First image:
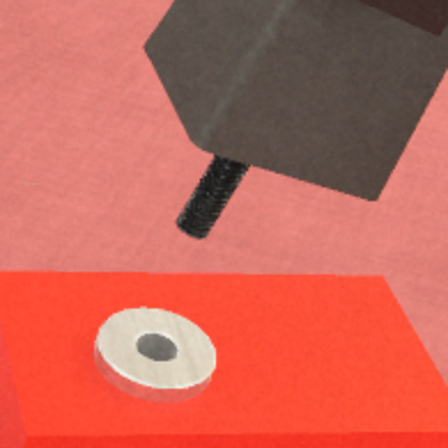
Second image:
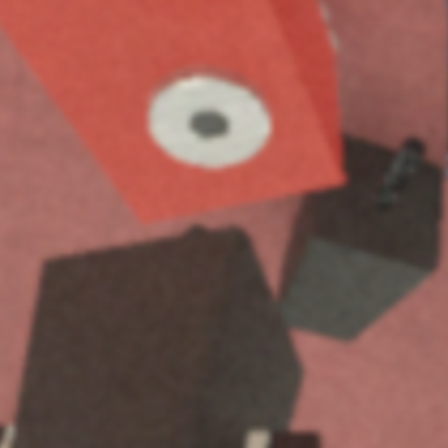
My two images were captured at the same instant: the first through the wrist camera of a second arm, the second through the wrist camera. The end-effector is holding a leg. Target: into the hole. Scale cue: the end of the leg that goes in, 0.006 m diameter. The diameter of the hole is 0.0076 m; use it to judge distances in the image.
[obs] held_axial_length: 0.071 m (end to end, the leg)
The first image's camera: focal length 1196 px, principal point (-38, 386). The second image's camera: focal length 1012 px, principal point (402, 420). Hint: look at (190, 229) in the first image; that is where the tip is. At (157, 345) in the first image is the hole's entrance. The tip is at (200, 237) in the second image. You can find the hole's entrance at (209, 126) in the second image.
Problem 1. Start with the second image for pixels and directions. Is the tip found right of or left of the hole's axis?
left

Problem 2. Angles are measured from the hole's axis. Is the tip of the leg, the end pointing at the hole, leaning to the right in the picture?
Yes

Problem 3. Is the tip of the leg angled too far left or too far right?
Too far right

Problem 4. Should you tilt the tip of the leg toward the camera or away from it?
toward
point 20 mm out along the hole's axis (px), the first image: (183, 257)
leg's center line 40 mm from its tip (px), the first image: (323, 11)
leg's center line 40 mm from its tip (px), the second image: (159, 412)
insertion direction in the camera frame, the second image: [-0.08, -0.89, 0.46]
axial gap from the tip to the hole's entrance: 24.8 mm
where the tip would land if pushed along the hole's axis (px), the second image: (201, 126)
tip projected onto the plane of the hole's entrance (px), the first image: (157, 340)
